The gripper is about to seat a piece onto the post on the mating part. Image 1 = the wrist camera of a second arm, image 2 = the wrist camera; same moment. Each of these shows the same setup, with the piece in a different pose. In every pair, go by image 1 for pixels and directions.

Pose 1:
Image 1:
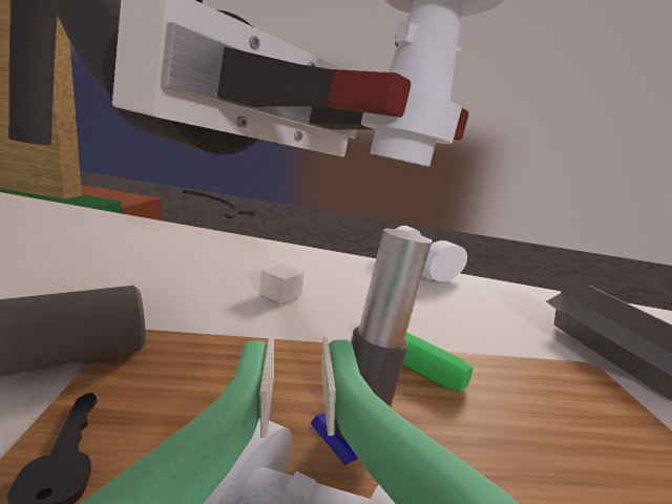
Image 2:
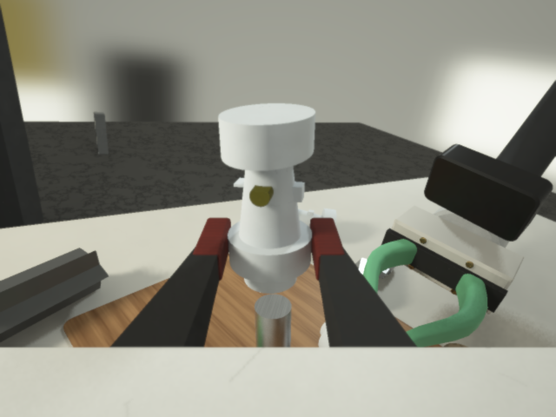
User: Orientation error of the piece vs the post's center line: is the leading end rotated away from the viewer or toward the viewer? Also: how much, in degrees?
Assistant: 0 degrees

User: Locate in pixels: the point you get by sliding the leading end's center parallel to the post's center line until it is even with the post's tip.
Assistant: (382, 226)

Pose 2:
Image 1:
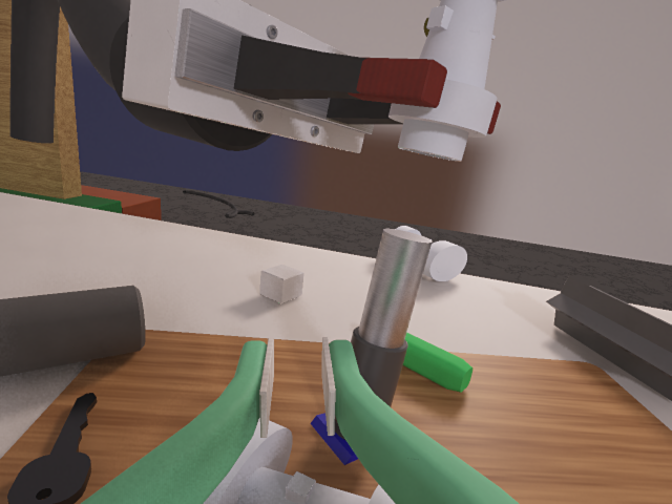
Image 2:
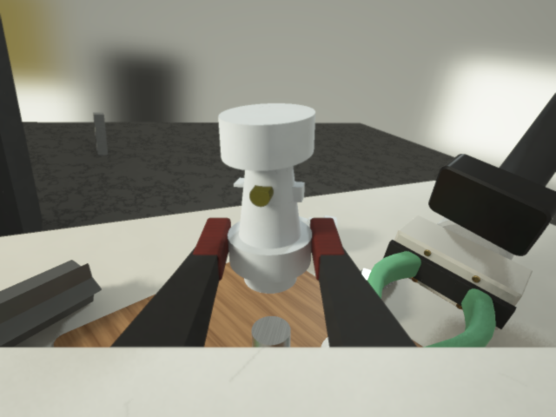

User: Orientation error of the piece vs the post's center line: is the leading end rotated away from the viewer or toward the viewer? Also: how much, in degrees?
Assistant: 0 degrees

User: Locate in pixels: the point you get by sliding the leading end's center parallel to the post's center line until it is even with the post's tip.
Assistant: (407, 235)

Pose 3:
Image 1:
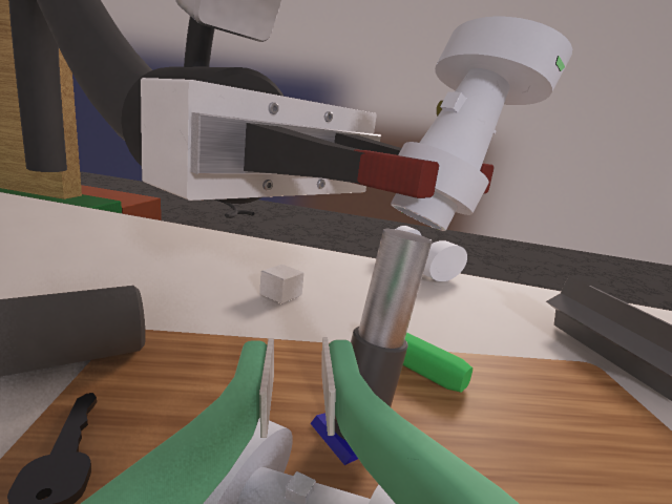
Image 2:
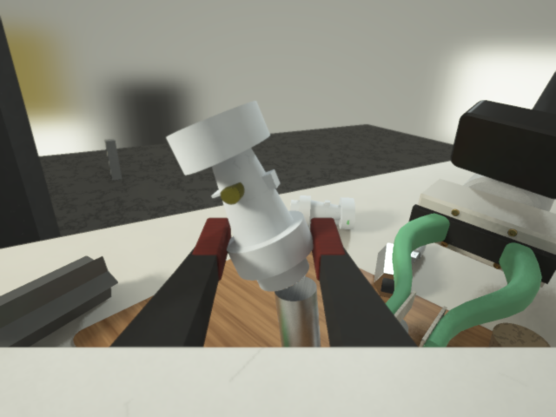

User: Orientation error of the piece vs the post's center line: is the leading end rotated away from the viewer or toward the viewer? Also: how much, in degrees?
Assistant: 12 degrees toward

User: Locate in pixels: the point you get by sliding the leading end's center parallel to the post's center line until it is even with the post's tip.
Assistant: (412, 235)

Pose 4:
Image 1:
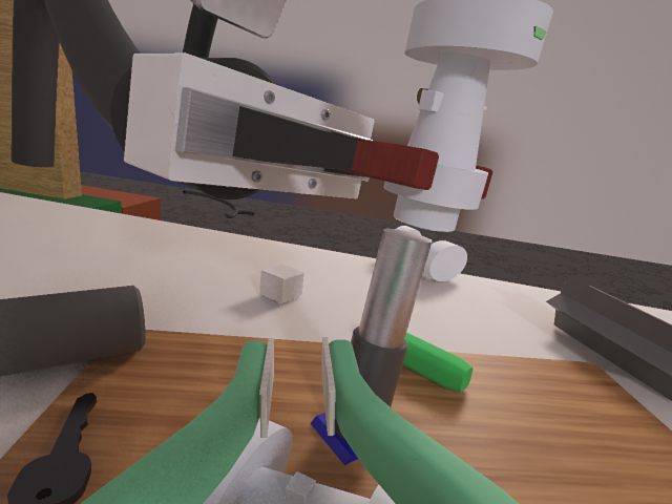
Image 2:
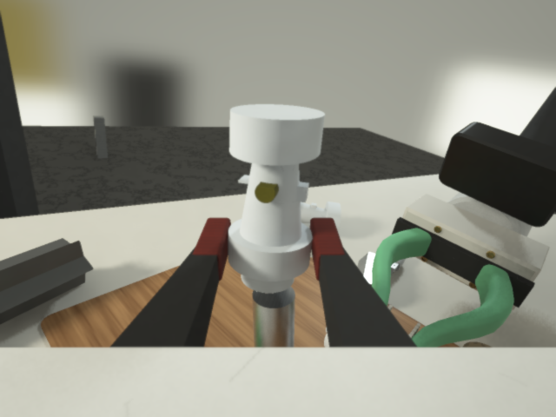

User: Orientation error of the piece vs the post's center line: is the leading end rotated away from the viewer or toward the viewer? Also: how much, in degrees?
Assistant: 4 degrees away

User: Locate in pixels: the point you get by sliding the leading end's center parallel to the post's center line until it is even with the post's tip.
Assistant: (419, 238)

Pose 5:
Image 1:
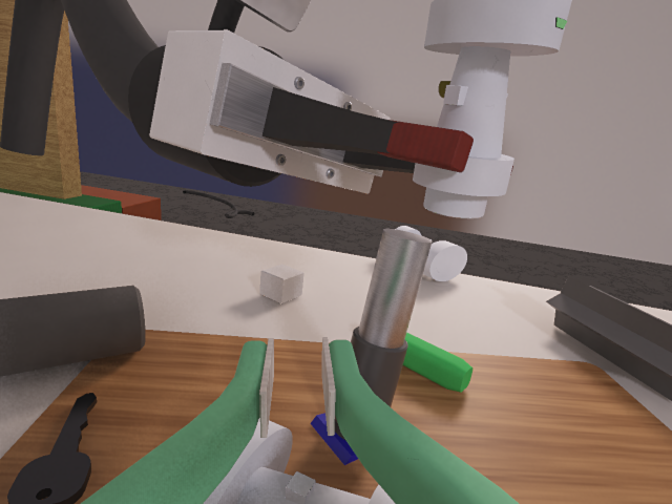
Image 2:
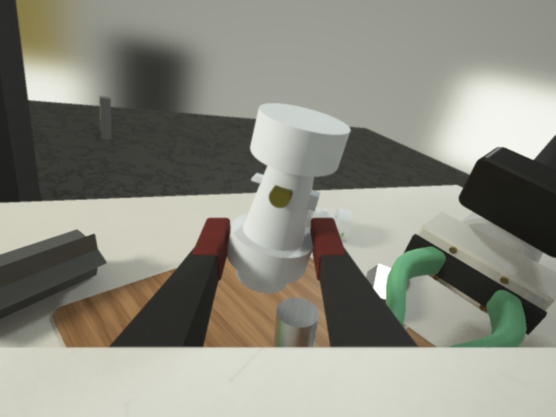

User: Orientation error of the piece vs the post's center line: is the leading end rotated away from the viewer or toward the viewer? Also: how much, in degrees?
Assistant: 9 degrees away

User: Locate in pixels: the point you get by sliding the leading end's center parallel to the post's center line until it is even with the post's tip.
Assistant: (444, 240)
